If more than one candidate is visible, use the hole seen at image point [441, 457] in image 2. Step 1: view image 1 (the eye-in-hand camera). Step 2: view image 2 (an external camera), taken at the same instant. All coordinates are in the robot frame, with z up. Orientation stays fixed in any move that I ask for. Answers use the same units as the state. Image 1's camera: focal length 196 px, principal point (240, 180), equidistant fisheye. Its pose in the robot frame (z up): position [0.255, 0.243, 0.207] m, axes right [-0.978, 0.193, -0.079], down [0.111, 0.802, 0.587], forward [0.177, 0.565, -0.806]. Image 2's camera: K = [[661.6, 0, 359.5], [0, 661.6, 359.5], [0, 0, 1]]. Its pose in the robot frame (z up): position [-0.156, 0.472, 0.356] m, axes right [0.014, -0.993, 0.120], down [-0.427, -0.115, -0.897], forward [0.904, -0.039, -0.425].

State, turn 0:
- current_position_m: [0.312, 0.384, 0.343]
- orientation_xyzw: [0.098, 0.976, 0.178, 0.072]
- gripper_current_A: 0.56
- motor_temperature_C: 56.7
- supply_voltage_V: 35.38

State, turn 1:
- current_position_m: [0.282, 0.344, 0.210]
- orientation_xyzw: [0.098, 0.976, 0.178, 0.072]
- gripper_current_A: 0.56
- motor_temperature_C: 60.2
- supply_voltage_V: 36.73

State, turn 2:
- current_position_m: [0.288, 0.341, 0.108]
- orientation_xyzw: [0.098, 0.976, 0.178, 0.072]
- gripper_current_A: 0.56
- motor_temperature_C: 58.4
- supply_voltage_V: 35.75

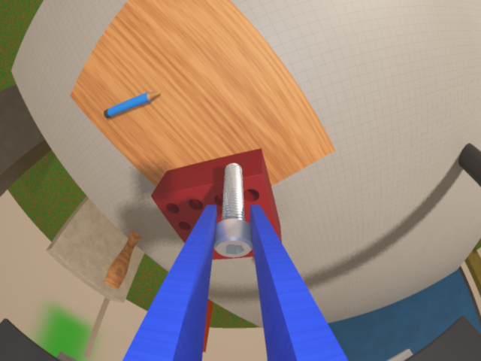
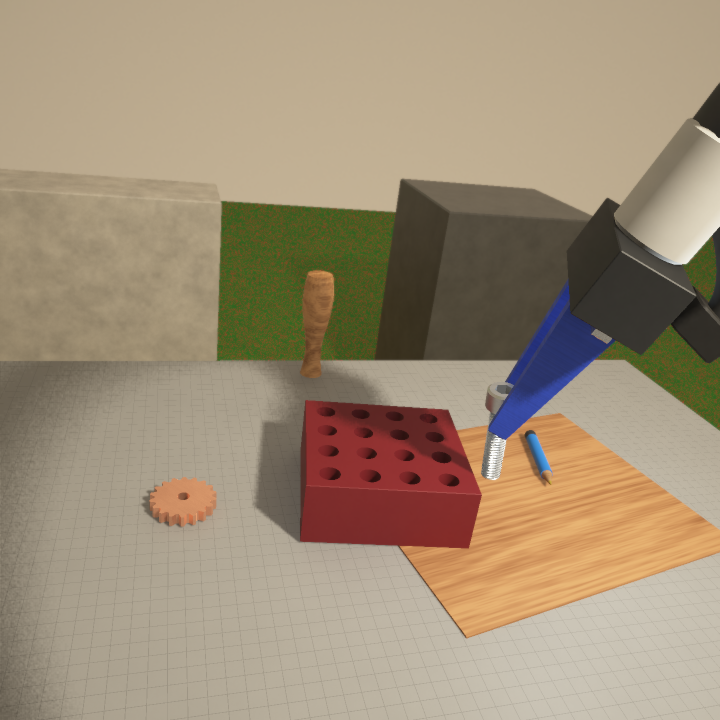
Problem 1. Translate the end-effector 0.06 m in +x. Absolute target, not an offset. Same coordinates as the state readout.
[0.348, 0.341, 0.108]
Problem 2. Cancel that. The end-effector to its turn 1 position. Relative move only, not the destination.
[-0.006, 0.003, 0.102]
